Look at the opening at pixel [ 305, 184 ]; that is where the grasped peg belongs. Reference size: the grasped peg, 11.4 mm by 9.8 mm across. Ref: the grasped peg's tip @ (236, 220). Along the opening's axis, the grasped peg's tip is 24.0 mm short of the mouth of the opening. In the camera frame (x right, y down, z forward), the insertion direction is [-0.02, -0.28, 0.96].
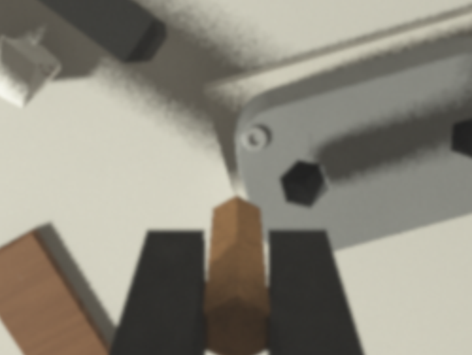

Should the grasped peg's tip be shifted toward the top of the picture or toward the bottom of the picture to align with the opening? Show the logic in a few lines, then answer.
Tip at (236, 220), opening at (305, 184)
Gap along the axis ≈ 24.0 mm
Pushed straight in, it lands at (234, 194)
Its miss has a component of 9.9 px toward the bottom of the picture
Scale that way ≈ 4.27 px/mm
Offset = 9.9 / 4.27 = 2.3 mm
Final answer: Up
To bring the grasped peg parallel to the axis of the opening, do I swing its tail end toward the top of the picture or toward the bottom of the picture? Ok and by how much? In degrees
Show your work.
Tip at (236, 220)
50 mm back along its center line: (236, 303)
If it were straight, that would be at (241, 300)
The difference has a component of 3.2 px toward the bottom of the picture
At about 5.94 px/mm, that's 3.2 / 5.94 = 0.5 mm
Its tail end leans asin(0.5 / 50) = 1° that way, so its tip points toward the top of the picture
Final answer: 1° up
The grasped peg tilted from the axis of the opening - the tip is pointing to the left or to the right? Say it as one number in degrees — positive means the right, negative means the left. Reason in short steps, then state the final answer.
Tip at (236, 220)
50 mm back along its center line: (236, 303)
If it were straight, that would be at (241, 300)
The difference has a component of 5.1 px to the left
At about 6.28 px/mm, that's 5.1 / 6.28 = 0.8 mm
Its tail end leans asin(0.8 / 50) = 1° that way, so its tip points to the right
Final answer: +1
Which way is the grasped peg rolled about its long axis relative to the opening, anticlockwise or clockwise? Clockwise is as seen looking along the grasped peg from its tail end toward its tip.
Clockwise
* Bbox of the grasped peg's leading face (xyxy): [216, 199, 257, 241]
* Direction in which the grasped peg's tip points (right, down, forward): [0.00, -0.29, 0.96]
